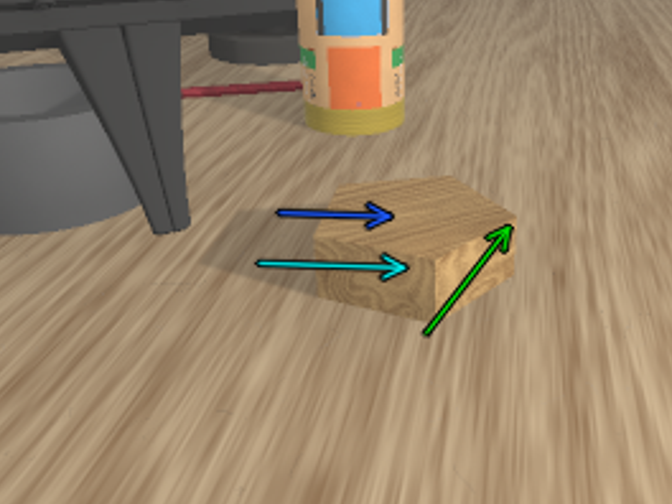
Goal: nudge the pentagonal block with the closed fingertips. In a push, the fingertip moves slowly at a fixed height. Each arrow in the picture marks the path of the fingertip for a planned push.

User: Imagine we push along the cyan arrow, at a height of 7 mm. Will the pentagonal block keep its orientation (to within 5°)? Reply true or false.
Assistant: false
